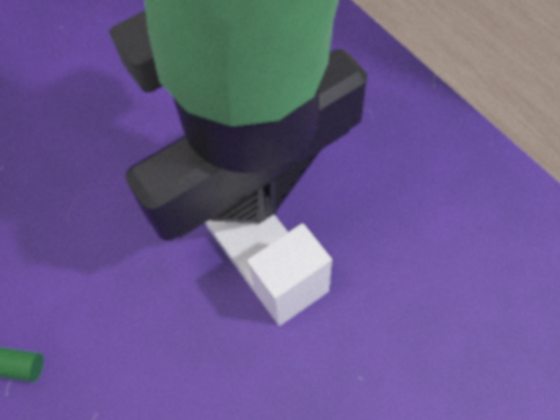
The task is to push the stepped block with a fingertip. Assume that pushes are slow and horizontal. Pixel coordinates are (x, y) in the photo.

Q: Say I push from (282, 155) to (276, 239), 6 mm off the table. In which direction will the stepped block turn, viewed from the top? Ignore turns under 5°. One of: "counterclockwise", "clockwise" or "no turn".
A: counterclockwise
